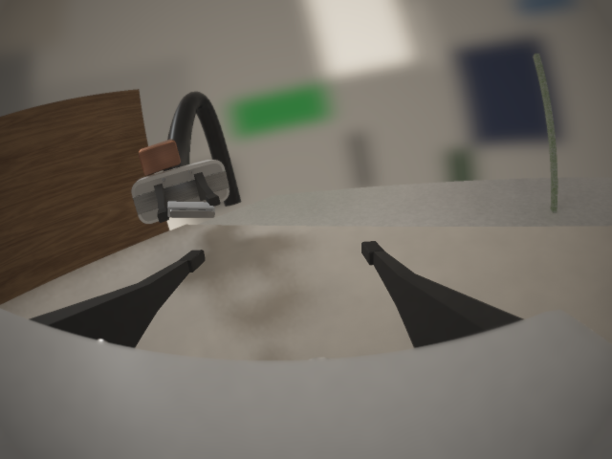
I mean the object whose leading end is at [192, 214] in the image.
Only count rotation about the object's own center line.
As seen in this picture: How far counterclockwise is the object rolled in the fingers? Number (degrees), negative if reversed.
-17
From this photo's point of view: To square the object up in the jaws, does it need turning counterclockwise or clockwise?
Counterclockwise
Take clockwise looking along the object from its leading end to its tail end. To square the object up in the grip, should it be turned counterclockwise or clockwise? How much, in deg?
Counterclockwise, 17°
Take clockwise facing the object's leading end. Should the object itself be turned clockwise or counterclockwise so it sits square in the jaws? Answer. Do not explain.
Counterclockwise
